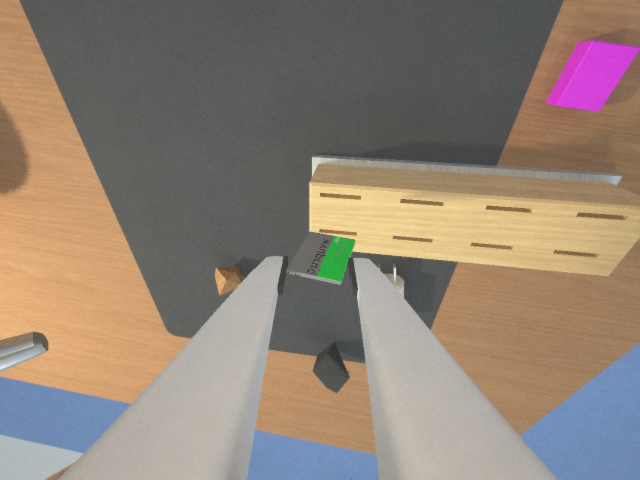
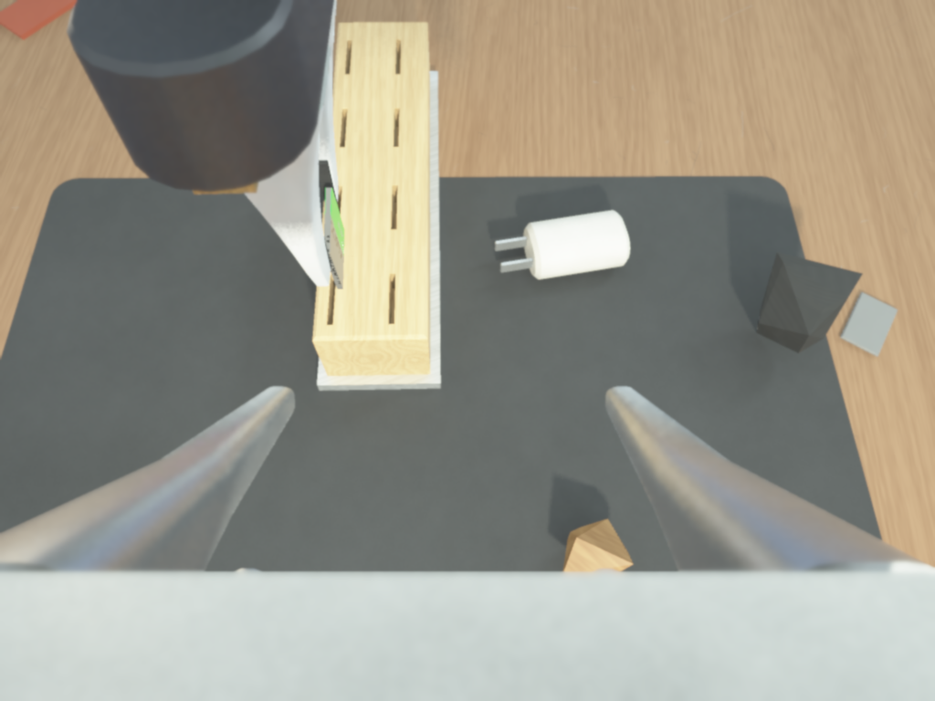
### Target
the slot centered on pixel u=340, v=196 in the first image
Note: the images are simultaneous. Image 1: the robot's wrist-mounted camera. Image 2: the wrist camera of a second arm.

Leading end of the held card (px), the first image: [332, 236]
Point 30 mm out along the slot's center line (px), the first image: [336, 220]
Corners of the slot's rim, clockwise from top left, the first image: [320, 192], [361, 196], [361, 199], [320, 196]
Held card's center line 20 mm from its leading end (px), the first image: [321, 260]
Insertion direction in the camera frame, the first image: [0.14, -0.54, 0.83]
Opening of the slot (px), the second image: [331, 298]
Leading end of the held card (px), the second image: [341, 259]
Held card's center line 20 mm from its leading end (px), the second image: [333, 236]
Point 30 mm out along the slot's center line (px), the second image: [318, 258]
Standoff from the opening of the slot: 31.3 mm
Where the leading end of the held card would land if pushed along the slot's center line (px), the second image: [352, 301]
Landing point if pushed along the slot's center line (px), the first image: [337, 209]
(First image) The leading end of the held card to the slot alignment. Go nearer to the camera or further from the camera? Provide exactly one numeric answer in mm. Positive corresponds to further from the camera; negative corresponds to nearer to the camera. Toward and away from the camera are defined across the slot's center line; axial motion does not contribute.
-8.9
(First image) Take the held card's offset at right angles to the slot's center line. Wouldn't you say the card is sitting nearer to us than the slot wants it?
No
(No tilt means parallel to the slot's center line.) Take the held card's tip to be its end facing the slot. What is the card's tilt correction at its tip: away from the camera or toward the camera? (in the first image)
The tip needs 2° away from the camera.
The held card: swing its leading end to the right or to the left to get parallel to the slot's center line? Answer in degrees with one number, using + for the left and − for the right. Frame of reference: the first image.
9
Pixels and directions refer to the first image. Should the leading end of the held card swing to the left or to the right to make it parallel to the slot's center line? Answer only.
Left
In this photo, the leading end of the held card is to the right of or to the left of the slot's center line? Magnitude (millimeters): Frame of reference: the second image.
8.0 mm right
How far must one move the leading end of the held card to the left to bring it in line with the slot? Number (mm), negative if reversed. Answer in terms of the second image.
8.0
